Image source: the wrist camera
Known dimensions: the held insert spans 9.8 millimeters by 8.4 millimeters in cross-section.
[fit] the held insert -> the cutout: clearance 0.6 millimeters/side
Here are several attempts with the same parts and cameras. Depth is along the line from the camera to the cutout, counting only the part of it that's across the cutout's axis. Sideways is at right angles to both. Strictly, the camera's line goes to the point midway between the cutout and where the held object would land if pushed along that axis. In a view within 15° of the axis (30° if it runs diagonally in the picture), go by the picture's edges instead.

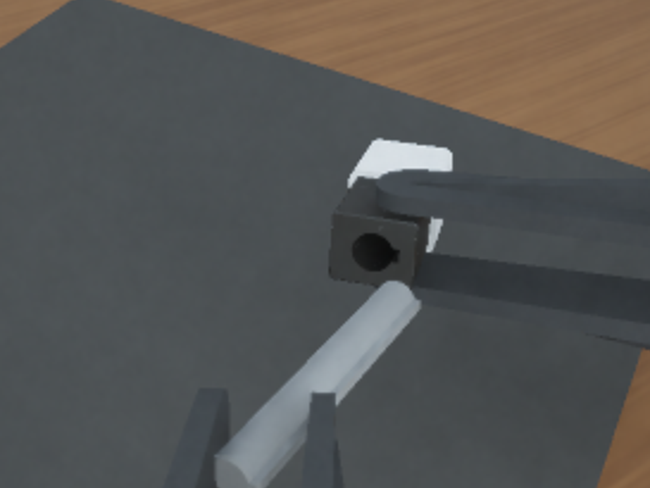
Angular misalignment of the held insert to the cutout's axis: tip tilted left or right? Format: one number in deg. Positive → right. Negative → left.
13
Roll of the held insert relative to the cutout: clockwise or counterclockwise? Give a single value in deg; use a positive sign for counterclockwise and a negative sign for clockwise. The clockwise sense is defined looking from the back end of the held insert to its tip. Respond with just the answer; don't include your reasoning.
2
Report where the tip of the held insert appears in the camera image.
(397, 297)
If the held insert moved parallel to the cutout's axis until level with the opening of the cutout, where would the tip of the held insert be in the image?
(406, 275)

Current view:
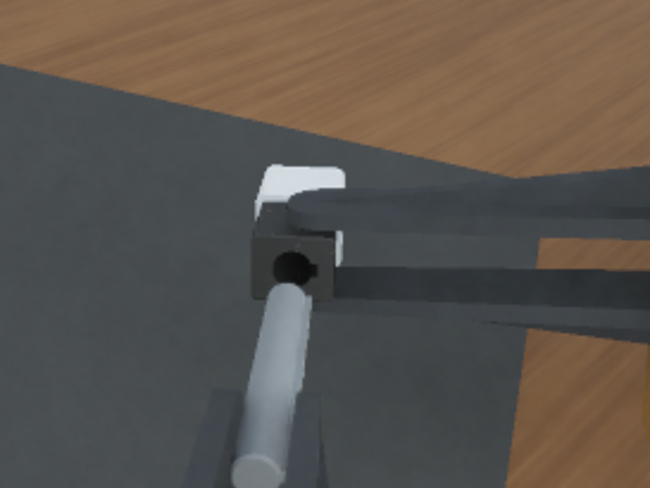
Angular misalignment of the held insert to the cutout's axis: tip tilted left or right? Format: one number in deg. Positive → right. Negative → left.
0
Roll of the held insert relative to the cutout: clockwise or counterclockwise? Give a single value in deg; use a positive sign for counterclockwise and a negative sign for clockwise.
0
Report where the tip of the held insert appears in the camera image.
(287, 299)
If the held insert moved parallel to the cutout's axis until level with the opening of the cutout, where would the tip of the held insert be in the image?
(292, 269)
